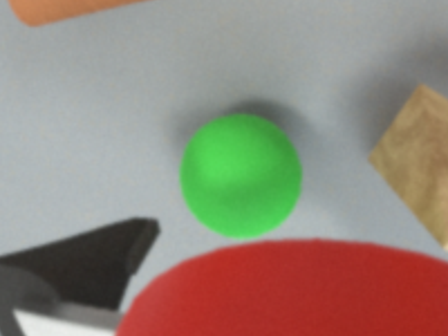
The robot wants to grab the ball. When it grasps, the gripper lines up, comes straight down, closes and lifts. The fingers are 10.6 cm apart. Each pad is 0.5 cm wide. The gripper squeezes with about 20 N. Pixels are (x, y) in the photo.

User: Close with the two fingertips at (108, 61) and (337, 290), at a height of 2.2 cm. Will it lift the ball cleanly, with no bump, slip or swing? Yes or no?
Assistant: Yes
